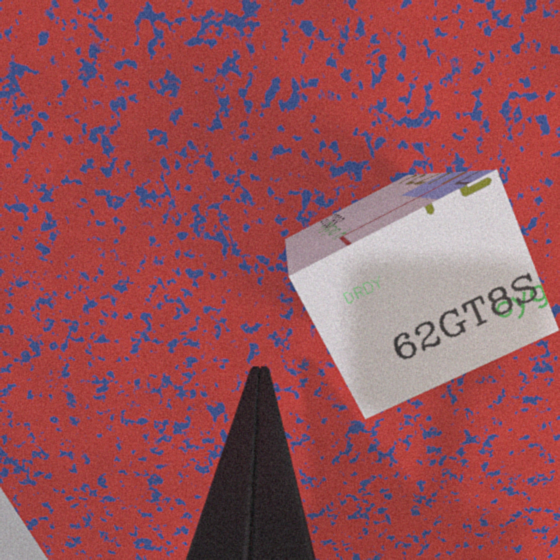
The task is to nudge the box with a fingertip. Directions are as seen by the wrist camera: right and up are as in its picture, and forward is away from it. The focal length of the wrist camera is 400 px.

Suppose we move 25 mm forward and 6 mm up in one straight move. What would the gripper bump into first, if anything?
Nothing

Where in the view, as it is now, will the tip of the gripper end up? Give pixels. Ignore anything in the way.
(263, 341)

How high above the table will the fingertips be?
31 mm

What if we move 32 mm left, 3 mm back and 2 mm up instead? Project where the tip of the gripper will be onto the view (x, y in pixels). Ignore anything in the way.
(165, 365)

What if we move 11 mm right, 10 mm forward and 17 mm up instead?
(292, 318)
